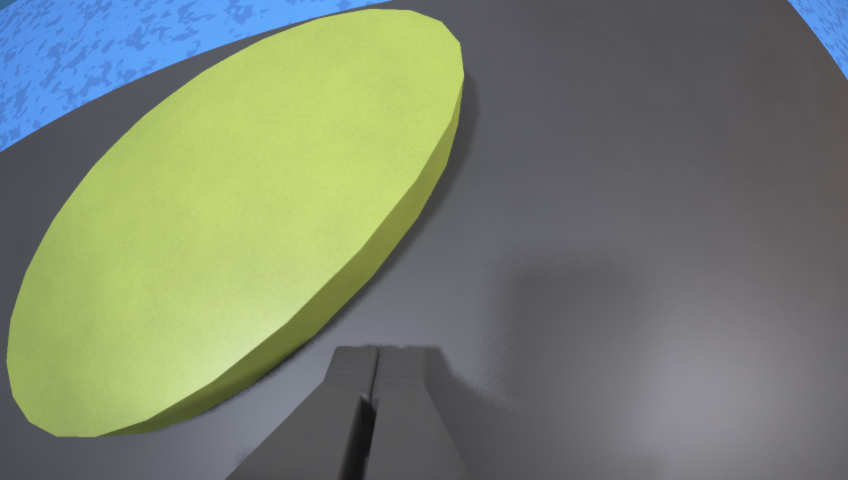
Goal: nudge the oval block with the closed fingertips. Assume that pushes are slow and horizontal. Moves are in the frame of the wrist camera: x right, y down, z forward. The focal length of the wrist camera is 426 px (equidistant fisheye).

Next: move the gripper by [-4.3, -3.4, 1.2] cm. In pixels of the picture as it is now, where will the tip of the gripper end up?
[232, 237]

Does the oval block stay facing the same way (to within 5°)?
Yes
